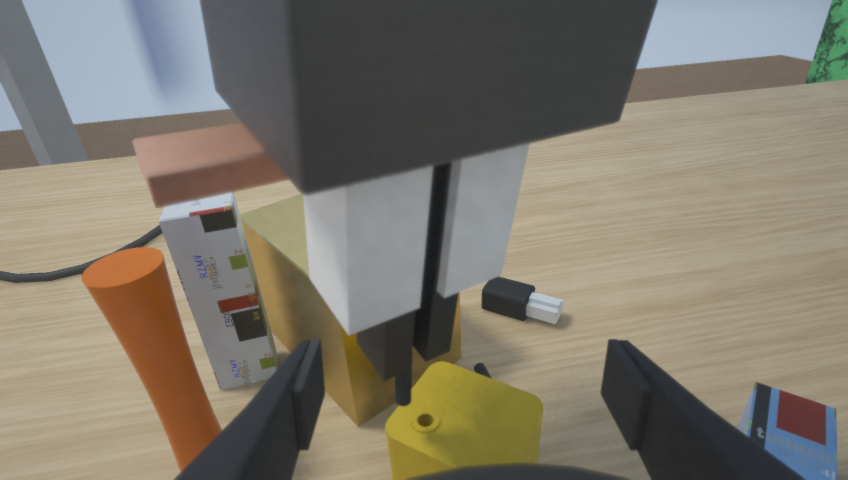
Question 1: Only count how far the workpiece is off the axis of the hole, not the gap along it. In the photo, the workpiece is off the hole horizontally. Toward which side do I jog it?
The right side
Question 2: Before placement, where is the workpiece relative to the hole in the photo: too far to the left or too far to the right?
It's too far to the left.
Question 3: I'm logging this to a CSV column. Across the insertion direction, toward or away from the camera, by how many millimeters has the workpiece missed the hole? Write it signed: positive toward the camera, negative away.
4
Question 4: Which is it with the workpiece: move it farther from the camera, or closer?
Move it farther from the camera, 4 mm.
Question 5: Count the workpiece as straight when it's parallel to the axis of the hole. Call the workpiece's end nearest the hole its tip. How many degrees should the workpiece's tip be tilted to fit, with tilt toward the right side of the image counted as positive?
4°
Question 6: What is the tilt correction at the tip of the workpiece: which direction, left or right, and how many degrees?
Right, 4°
